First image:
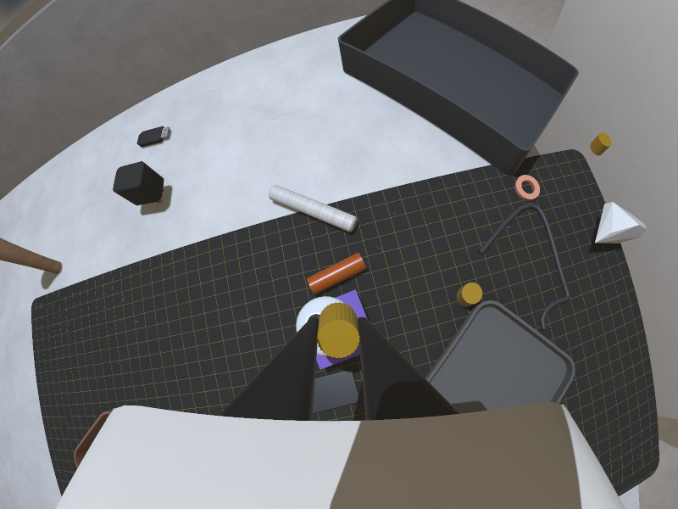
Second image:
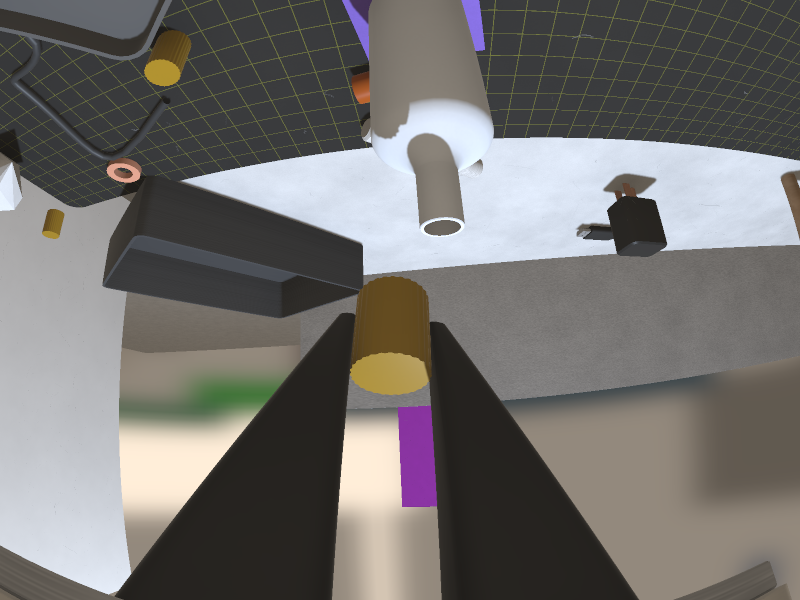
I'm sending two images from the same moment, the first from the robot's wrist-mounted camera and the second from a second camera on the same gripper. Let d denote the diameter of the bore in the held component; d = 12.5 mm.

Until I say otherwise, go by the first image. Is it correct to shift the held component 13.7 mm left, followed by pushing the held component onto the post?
No. Tilt the held component's rear end 6.4° left and 25.8° up in the image, pivoting on its leading end. Then make that move, and slide it straight on.
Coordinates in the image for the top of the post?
(316, 323)
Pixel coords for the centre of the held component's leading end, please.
(338, 319)
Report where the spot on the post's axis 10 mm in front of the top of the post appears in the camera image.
(312, 322)
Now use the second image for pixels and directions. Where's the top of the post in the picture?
(442, 228)
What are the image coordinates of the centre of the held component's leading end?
(392, 301)
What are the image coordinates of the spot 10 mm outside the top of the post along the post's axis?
(445, 264)
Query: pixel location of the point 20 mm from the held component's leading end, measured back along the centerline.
(390, 373)
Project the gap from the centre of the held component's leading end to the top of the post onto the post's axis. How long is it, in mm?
19.3 mm
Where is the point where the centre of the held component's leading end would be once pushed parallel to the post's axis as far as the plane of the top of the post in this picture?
(389, 227)
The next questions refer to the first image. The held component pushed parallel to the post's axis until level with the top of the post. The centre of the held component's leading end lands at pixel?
(342, 322)
